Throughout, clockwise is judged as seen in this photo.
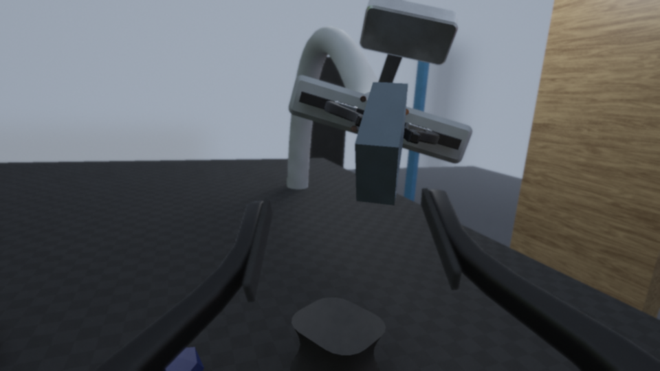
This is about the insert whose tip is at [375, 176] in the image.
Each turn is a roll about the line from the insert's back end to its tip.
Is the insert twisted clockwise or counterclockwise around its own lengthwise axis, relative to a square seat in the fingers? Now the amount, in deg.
16° counterclockwise
